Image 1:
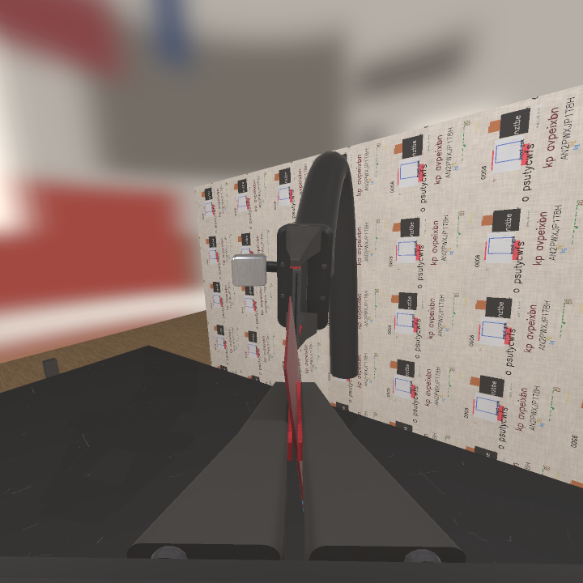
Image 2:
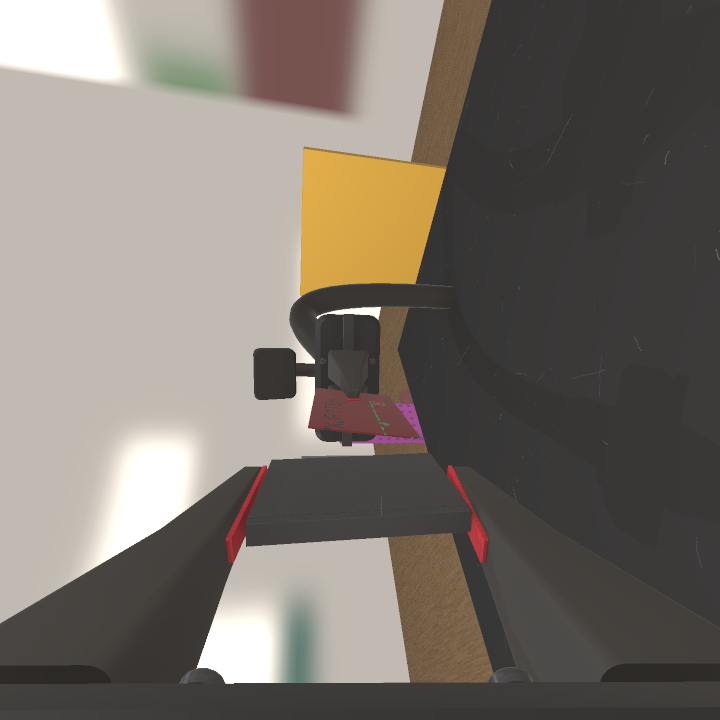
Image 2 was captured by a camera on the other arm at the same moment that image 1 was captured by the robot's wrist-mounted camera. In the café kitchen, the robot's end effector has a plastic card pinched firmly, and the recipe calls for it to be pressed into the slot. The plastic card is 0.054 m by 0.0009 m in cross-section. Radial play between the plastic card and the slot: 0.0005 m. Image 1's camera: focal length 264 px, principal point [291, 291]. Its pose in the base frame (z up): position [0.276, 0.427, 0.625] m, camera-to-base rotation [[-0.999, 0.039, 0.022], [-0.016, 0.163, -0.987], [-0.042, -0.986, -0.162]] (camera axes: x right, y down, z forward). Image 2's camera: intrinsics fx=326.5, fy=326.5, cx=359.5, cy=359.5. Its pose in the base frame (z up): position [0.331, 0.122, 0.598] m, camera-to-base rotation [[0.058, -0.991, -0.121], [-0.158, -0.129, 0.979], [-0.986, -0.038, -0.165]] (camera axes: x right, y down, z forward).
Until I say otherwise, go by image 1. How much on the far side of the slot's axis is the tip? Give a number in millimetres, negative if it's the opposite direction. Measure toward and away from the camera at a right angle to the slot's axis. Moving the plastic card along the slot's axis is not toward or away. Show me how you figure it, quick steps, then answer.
Image 1: tip at [295, 337], slot at [296, 310]
Image 2: tip at [365, 433], slot at [352, 464]
Let g be the gap along the axis, d the offset away from image 1's camera, and s the offset to the right in image 1
s ≈ -0.7 mm
In image 1 it looks 17.0 mm out along the axis: 0.3 g + 0.95 d + 0.01 s = 17.0
In image 2 it looks 12.6 mm out along the axis: 0.43 g - 0.15 d - 0.89 s = 12.6
Solving: g = 30.7 mm, d = 8.2 mm
Answer: +8.2

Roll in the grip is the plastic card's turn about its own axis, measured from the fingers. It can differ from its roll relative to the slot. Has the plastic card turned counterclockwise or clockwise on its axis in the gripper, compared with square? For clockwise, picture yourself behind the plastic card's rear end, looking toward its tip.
counterclockwise

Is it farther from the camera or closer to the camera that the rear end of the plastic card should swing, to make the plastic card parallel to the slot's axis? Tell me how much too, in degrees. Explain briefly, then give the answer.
Tip at [295, 337]
50 mm back along its center line: [295, 381]
If it were straight, that would be at [295, 381]
The difference has a component of 0.0 px farther from the camera
At about 2.0 px/mm, that's 0.0 / 2.0 = 0.0 mm
Its rear end leans asin(0.0 / 50) = 0° that way
Answer: 0 degrees

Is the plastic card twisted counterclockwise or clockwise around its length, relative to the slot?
counterclockwise

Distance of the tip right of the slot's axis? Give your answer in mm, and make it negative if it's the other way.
-0.7
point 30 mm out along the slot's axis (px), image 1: [296, 324]
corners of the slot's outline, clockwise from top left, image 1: [295, 274], [298, 274], [296, 343], [294, 343]
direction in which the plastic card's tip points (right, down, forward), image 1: [0.01, -0.23, 0.97]
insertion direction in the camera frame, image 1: [0.01, -0.23, 0.97]
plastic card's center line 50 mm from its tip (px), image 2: [356, 405]
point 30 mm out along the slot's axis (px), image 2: [348, 435]
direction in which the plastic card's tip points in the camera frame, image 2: [0.09, 0.13, -0.99]
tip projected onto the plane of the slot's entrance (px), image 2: [374, 461]
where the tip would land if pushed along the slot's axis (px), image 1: [295, 320]

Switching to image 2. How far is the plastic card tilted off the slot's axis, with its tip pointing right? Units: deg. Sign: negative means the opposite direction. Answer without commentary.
0
